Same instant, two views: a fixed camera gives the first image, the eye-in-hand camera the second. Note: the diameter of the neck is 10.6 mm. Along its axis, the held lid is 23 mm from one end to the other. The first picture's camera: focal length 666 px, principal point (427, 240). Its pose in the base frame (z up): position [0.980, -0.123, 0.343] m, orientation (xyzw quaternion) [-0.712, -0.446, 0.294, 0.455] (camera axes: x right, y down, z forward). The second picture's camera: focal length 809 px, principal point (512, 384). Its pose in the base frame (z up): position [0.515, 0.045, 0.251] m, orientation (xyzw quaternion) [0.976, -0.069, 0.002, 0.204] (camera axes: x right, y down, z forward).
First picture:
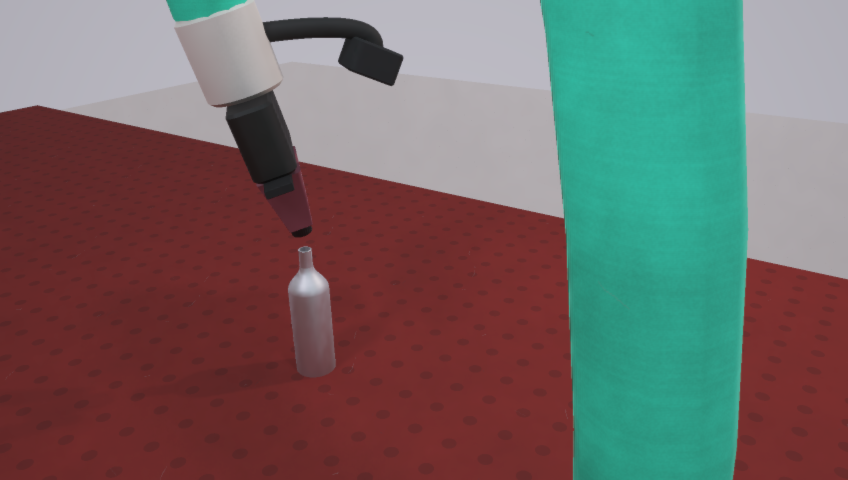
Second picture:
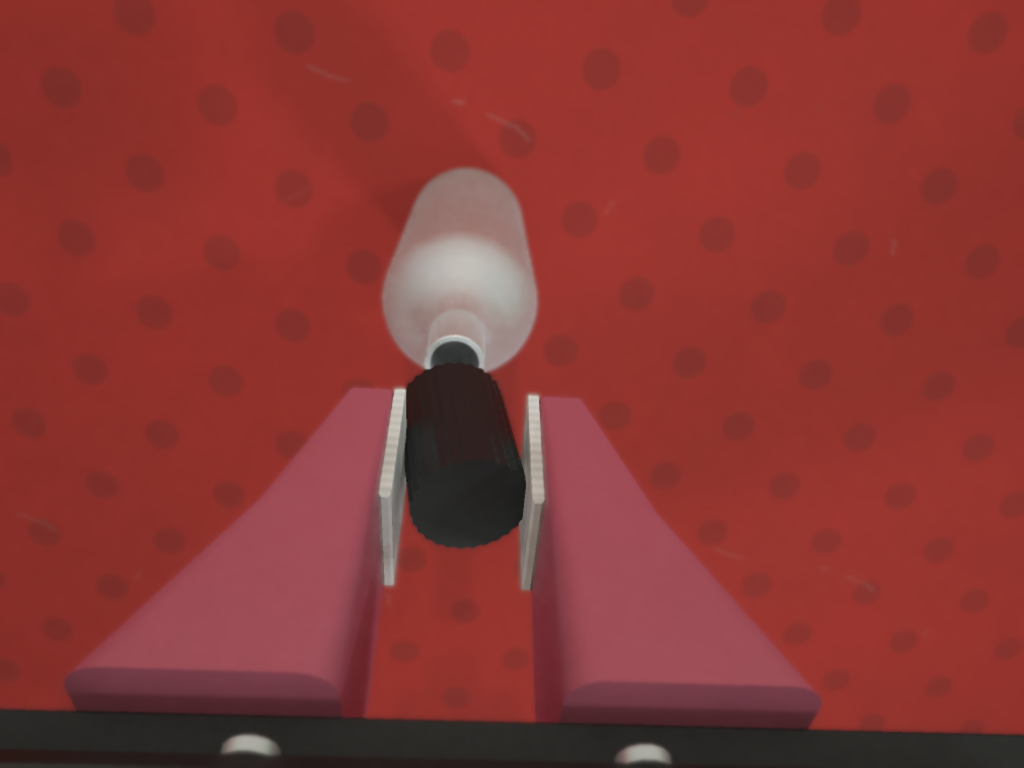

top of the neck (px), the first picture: (304, 249)
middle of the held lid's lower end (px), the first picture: (302, 231)
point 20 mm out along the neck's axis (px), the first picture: (302, 226)
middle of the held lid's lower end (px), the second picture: (451, 405)
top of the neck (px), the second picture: (454, 363)
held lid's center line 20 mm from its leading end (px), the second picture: (467, 491)
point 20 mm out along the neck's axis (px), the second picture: (450, 413)
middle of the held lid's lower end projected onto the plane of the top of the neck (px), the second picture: (454, 367)
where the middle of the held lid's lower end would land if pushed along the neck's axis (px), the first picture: (303, 249)
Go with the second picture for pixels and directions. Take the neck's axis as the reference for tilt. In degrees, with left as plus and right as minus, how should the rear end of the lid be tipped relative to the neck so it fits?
+10°
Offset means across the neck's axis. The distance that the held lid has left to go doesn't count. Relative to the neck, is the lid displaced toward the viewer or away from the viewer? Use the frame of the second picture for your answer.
Away from the viewer
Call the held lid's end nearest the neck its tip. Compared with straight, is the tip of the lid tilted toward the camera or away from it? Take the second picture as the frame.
The tip is tilted 11° toward the camera.
